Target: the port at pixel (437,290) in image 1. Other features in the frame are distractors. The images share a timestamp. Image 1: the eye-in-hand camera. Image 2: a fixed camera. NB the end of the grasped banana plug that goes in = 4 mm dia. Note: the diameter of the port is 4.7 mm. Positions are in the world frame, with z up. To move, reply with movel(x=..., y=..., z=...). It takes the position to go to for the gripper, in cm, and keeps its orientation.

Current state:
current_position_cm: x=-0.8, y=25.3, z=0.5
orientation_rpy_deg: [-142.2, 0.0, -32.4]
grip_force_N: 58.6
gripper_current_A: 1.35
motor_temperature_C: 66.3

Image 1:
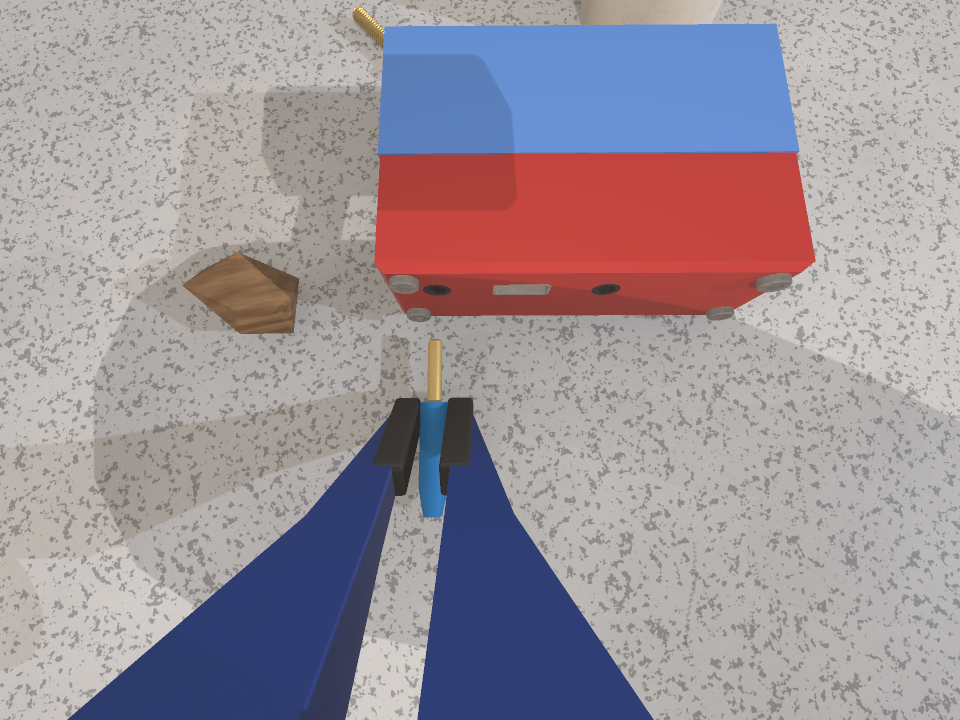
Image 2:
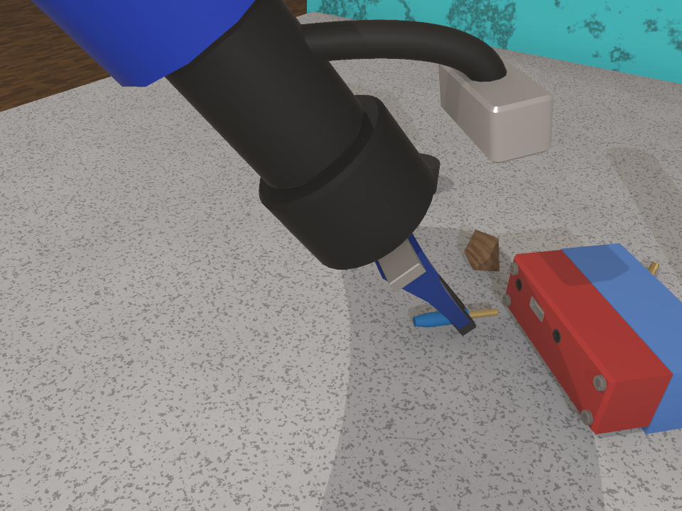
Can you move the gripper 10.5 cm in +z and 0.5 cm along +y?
movel(x=-0.8, y=25.8, z=11.0)
